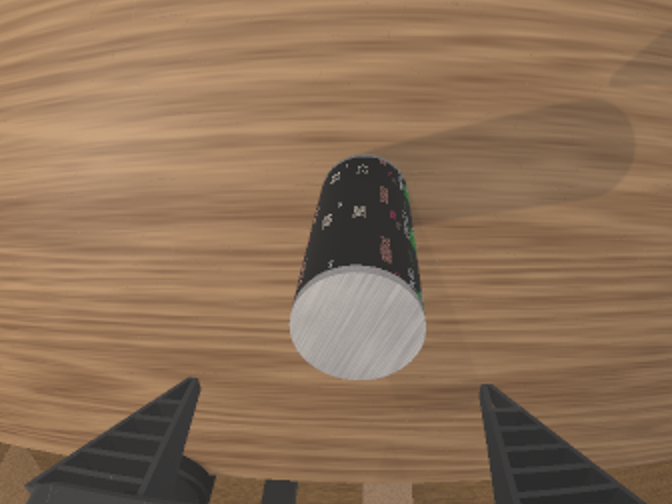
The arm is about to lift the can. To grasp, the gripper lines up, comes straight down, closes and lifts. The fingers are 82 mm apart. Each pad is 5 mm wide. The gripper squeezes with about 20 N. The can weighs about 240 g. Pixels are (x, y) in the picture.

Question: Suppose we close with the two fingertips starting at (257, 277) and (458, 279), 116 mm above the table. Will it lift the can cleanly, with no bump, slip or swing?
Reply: Yes
